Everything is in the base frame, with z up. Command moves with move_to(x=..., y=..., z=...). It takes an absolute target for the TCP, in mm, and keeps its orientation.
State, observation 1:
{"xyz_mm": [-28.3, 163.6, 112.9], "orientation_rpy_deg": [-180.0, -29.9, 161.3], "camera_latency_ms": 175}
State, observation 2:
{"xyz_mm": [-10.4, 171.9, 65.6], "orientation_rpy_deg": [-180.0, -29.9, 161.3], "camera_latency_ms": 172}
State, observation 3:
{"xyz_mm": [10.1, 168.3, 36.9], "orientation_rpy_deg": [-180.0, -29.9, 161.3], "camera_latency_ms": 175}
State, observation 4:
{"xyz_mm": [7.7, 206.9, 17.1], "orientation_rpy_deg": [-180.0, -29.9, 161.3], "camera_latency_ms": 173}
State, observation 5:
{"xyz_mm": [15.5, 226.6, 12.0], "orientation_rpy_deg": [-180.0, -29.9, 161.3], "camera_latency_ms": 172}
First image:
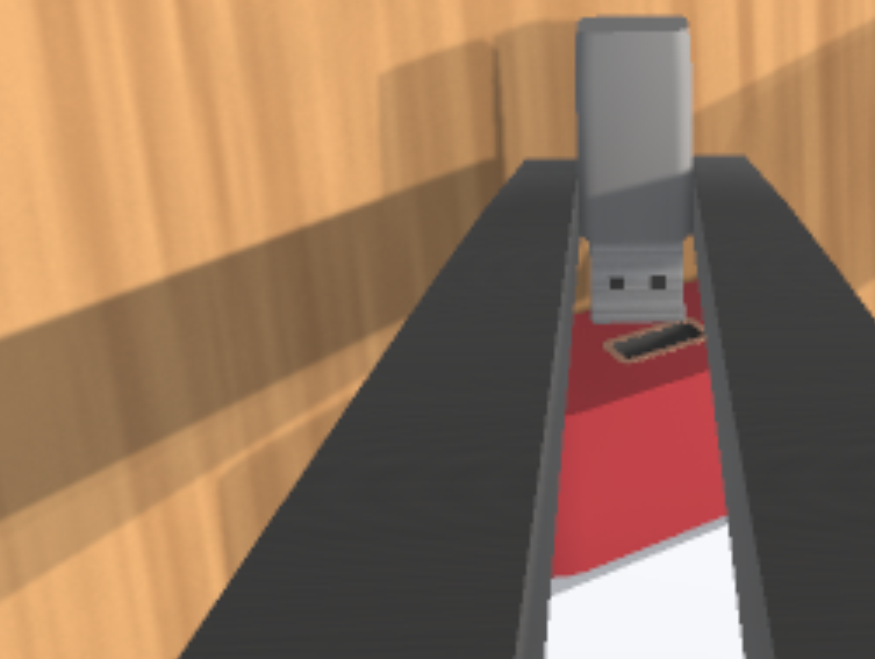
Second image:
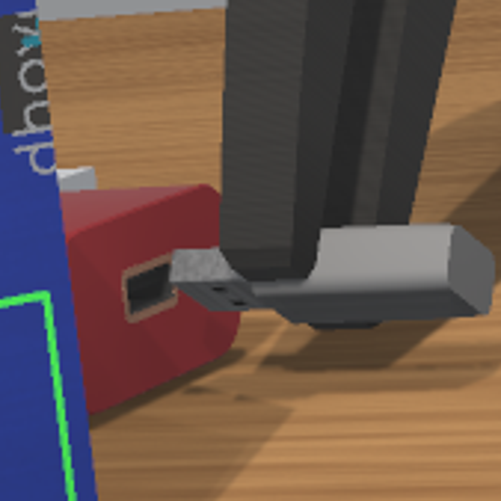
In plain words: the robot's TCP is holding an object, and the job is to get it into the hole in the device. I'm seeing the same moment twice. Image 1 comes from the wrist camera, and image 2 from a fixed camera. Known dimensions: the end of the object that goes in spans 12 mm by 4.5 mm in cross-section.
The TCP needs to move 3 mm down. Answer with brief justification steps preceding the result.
Now at [15.5, 226.6, 12.0]
Move by [0.0, 0.0, -3.0]
x: 15.5 + 0.0 = 15.5
y: 226.6 + 0.0 = 226.6
z: 12.0 - 3.0 = 9.0
So: move_to(x=15.5, y=226.6, z=9.0)

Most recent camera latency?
172 ms

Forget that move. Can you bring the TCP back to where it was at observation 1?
move_to(x=-28.3, y=163.6, z=112.9)
